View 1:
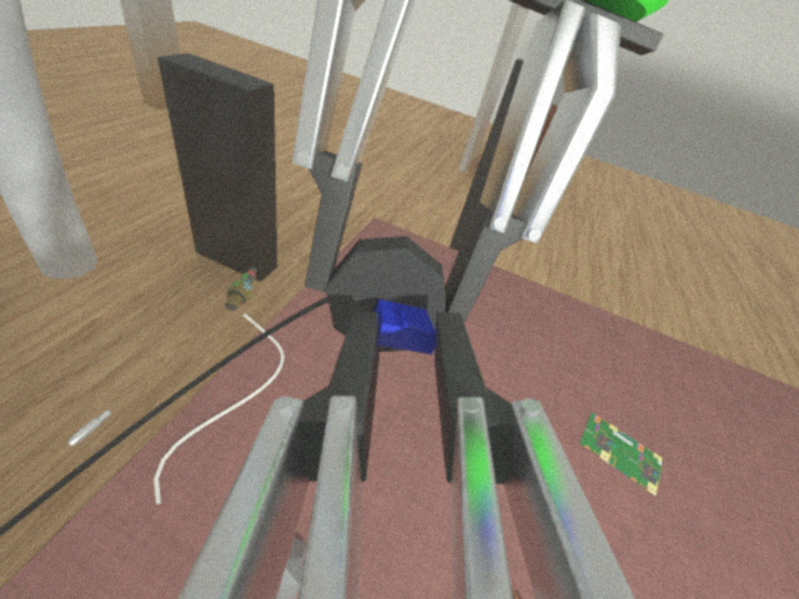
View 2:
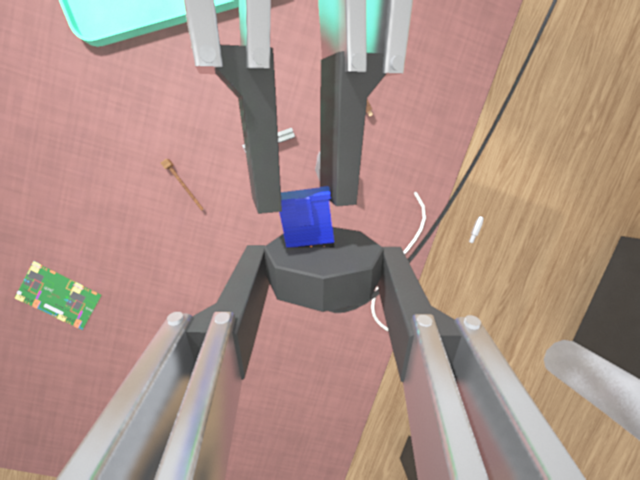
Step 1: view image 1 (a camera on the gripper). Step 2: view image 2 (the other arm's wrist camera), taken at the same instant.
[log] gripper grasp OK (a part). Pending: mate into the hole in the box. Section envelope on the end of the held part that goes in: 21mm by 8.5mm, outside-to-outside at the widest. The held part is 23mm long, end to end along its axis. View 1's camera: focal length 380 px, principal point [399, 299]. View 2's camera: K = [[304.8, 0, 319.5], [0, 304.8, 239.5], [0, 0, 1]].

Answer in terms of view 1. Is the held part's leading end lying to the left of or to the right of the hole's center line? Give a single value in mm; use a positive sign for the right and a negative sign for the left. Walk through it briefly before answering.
Leading end at [399, 312], hole at [397, 314]
Gap along the axis ≈ 2.7 mm
Pushed straight in, it lands at [399, 309]
Its miss has a component of 2.1 px to the right
Scale that way ≈ 2.29 px/mm
Offset = 2.1 / 2.29 = 0.9 mm
So: 0.9

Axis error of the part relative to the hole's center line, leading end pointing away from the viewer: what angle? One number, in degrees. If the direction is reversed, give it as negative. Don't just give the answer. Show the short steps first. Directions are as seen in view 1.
Leading end at [399, 312]
20 mm back along its center line: [406, 336]
If it were straight, that would be at [398, 339]
The difference has a component of 3.3 px toward the viewer
At about 2.17 px/mm, that's 3.3 / 2.17 = 1.5 mm
Its tail end leans asin(1.5 / 20) = 4° that way, so its leading end points away from the viewer
So: 4

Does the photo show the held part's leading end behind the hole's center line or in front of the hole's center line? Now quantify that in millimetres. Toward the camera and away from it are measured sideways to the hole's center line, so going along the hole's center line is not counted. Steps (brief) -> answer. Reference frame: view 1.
View 1: leading end at [399, 312], hole at [397, 314]
View 2: leading end at [310, 240], hole at [311, 243]
Let g be the gap along the axis, d the offset away from view 1's camera, and s the offset to the right in view 1
s ≈ 0.9 mm
In view 1 it looks -0.6 mm out along the axis: 0.51 g + 0.86 d = -0.6
In view 2 it looks 1.4 mm out along the axis: 0.91 g + 0.4 d - 0.09 s = 1.4
Solving: g = 2.6 mm, d = -2.2 mm
So: 2.2 mm in front

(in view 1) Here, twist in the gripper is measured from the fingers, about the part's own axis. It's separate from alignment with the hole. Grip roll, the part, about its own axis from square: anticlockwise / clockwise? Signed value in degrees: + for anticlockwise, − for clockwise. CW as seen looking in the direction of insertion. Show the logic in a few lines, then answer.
Across its leading end, its midline runs from [376, 308] to [422, 317]
Square in the fingers, that would run from [375, 314] to [423, 311]
So it's rolled about 17° clockwise
So: -17

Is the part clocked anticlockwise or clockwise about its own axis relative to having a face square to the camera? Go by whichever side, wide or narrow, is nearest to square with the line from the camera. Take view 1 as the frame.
Clockwise

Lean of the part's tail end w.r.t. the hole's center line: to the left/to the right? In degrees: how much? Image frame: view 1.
9° right

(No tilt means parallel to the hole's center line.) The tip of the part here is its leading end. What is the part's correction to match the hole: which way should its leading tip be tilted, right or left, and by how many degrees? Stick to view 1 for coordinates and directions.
Right, 9 degrees
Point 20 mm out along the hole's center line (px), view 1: [396, 340]
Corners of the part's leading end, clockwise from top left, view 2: [288, 238], [333, 233], [333, 242], [286, 247]
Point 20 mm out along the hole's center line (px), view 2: [310, 201]
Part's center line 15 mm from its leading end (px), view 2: [305, 210]
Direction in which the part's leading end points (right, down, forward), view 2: [0.13, 0.86, 0.50]
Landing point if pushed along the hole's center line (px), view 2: [310, 245]

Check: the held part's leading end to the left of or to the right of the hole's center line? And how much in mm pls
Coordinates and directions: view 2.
0.4 mm left
